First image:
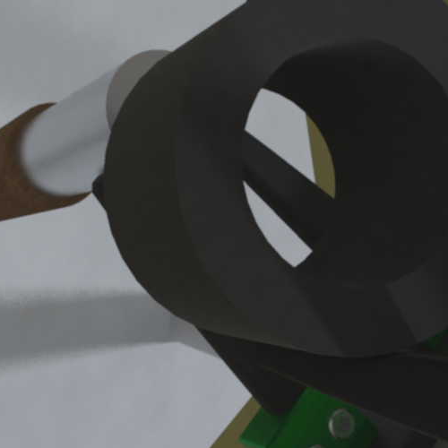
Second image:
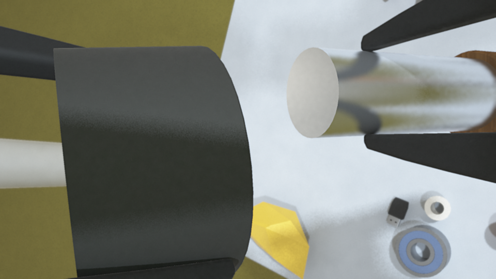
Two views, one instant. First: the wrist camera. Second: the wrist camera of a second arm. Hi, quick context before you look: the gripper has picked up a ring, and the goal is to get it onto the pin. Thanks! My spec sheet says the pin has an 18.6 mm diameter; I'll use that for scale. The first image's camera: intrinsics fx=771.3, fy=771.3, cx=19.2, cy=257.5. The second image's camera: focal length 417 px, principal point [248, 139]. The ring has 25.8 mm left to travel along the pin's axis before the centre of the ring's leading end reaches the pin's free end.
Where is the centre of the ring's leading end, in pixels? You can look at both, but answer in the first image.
[247, 184]

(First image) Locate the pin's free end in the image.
[162, 110]

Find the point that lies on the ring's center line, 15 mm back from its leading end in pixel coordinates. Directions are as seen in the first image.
[320, 169]

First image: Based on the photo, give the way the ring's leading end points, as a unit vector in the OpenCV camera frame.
[-0.20, 0.00, 0.98]

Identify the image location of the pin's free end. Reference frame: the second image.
[310, 93]

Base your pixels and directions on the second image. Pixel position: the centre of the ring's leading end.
[208, 160]

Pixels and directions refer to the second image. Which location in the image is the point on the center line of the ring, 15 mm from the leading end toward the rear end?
[112, 172]

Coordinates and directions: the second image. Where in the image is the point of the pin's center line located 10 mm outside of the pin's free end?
[267, 92]

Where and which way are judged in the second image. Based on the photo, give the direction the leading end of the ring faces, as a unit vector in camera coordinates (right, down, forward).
[0.92, -0.10, 0.39]

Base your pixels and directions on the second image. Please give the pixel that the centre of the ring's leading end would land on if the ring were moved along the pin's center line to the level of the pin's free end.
[335, 151]

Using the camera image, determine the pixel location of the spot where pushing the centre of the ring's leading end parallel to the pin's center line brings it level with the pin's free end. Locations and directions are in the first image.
[151, 201]

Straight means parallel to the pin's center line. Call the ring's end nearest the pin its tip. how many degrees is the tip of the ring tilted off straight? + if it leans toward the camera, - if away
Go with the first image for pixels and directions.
-5°

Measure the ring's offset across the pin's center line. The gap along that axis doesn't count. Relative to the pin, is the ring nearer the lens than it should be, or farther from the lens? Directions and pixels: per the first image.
Nearer

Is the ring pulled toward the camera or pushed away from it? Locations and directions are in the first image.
pulled

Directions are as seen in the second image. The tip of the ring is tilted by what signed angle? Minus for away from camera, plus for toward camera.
+3°

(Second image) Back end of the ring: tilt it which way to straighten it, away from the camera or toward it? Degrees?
Toward the camera, 3°
